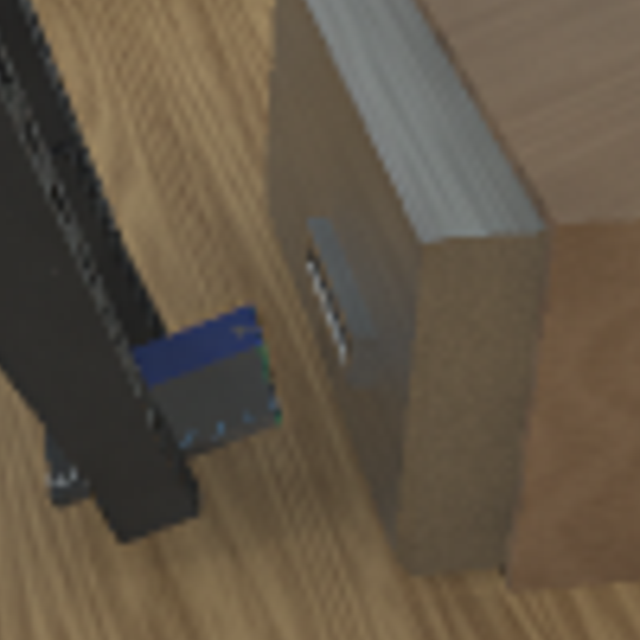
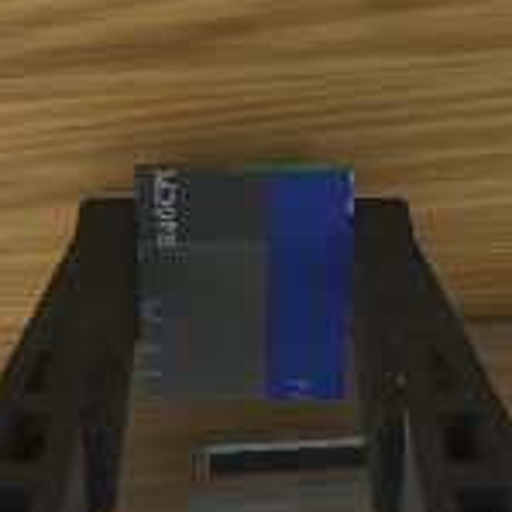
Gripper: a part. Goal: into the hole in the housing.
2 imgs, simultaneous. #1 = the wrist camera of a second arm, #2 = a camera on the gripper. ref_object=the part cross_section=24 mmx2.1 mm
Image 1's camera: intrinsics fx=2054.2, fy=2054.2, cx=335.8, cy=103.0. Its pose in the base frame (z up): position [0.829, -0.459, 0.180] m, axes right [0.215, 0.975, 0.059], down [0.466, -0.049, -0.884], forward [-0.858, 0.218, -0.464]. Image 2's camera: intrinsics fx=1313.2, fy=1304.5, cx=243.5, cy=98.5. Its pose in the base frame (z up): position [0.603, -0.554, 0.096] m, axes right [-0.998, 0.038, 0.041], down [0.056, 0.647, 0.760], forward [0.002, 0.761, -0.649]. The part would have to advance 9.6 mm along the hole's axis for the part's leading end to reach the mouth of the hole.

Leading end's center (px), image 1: (267, 361)
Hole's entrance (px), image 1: (326, 300)
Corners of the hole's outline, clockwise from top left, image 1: (308, 244), (347, 342), (345, 360), (307, 261)
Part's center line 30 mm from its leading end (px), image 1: (60, 440)
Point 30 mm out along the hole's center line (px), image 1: (109, 316)
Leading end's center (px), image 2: (243, 394)
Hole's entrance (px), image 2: (308, 456)
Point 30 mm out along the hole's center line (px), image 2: (308, 334)
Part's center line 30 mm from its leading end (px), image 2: (243, 182)
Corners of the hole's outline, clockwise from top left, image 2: (209, 450), (406, 440), (409, 462), (209, 473)
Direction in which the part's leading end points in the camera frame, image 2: [0.00, 0.89, 0.45]
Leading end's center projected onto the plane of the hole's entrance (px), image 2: (246, 430)
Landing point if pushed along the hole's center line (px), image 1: (336, 355)
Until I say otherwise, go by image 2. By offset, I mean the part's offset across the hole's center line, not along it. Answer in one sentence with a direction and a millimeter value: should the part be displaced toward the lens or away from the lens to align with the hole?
It should be displaced 3.8 mm toward the lens.
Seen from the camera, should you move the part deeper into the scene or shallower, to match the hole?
Shallower
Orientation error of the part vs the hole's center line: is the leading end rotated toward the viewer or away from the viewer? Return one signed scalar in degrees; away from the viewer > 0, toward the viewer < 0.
-22.8
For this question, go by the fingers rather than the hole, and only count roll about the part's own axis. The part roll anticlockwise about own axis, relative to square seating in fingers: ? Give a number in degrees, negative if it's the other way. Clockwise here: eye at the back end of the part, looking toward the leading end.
0.0
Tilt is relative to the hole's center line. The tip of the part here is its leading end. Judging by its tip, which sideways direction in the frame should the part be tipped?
Right
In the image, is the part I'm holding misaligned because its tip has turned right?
No
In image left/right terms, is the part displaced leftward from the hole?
Yes
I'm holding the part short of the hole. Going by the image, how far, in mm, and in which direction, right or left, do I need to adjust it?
7.7 mm, right
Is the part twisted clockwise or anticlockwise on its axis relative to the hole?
Clockwise
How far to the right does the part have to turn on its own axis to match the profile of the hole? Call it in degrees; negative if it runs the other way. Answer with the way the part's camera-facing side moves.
1.9
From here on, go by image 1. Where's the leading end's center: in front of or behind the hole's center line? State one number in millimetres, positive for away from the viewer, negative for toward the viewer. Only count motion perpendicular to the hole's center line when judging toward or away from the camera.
-4.0
